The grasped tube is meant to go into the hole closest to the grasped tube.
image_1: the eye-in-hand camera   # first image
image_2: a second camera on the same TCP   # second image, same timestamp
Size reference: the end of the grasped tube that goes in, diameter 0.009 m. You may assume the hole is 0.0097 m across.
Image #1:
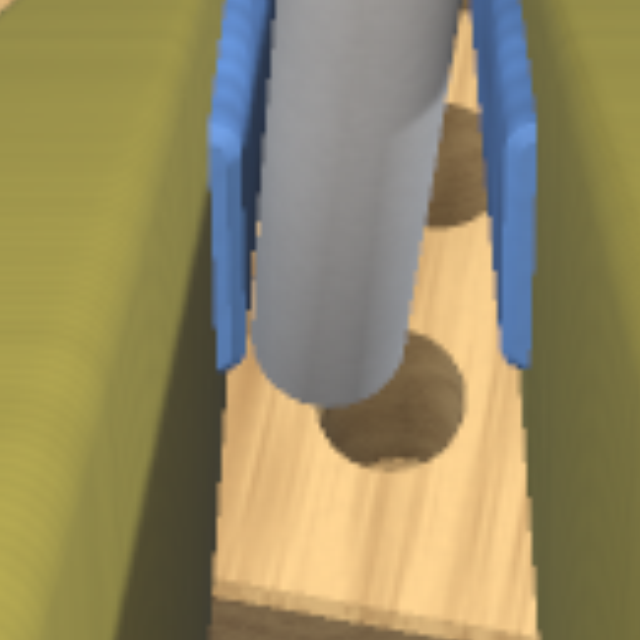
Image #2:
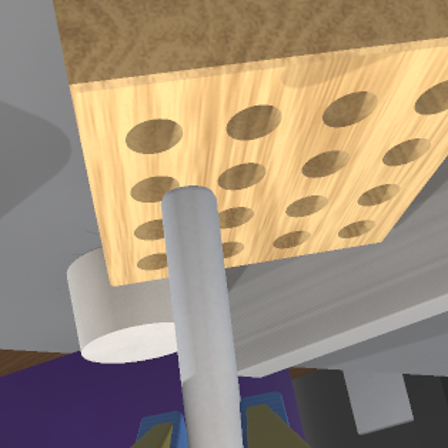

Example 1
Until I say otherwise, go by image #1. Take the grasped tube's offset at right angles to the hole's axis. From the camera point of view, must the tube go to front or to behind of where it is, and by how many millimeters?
To behind, 1.3 mm
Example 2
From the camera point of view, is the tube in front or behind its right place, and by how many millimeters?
In front, 1.3 mm
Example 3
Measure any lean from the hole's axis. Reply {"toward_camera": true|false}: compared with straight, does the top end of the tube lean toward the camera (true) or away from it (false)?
{"toward_camera": false}
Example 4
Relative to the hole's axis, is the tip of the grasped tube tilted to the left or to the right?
Left
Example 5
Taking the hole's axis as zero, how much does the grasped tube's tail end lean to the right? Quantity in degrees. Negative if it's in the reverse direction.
6
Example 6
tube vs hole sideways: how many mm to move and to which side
3.6 mm, right
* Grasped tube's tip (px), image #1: (327, 344)
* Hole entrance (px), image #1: (390, 398)
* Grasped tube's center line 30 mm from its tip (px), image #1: (360, 52)
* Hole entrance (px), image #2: (154, 137)
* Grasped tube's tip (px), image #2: (188, 196)
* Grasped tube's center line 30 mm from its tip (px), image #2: (209, 381)
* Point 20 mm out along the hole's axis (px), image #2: (178, 249)
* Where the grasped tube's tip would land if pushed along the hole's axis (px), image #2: (172, 126)
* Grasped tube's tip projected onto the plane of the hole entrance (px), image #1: (336, 423)
